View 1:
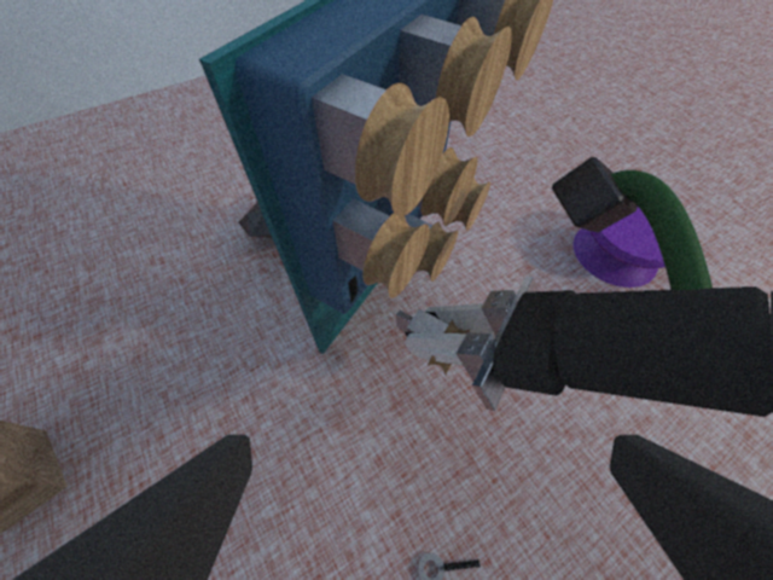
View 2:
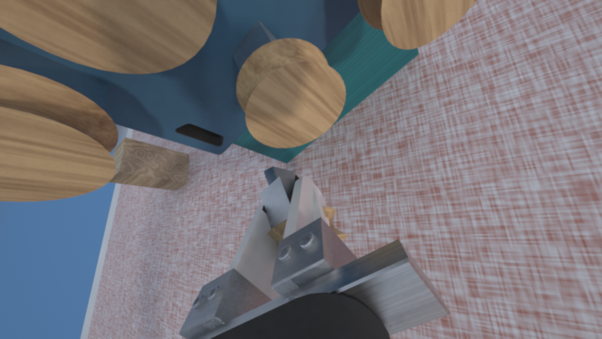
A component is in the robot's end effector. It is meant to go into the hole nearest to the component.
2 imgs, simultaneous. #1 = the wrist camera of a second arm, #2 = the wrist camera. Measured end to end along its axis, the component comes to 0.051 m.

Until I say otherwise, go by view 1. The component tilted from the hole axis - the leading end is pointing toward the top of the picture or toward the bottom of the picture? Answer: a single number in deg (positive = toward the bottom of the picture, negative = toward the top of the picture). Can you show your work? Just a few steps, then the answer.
Leading end at (397, 317)
20 mm back along its center line: (420, 330)
If it were straight, that would be at (420, 330)
The difference has a component of 0.0 px toward the top of the picture
At about 1.34 px/mm, that's 0.0 / 1.34 = 0.0 mm
Its rear end leans asin(0.0 / 20) = 0° that way
=> 0
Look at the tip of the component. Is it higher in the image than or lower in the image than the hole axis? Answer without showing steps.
lower
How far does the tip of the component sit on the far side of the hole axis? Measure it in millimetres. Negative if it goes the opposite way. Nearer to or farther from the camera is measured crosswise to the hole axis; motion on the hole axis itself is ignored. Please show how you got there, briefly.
View 1: leading end at (397, 317), hole at (353, 288)
View 2: leading end at (280, 171), hole at (203, 135)
Let g be the gap along the axis, d the offset away from view 1's camera, and s the offset downward in view 1
s ≈ 2.4 mm
In view 1 it looks 40.2 mm out along the axis: 0.94 g + 0.35 d = 40.2
In view 2 it looks 40.5 mm across the axis (right is positive): 0.98 d - 0.22 s = 40.5
Solving: g = 27.2 mm, d = 41.9 mm
=> 41.9
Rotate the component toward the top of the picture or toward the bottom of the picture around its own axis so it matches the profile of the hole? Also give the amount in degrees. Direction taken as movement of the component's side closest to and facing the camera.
4° up
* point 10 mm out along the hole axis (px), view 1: (365, 295)
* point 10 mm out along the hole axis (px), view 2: (205, 148)
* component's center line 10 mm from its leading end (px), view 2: (285, 184)
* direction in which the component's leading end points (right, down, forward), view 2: [-0.37, -0.79, 0.49]
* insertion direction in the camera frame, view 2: [-0.37, -0.79, 0.49]
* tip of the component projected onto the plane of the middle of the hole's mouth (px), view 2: (268, 140)
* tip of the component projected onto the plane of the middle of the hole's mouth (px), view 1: (368, 301)
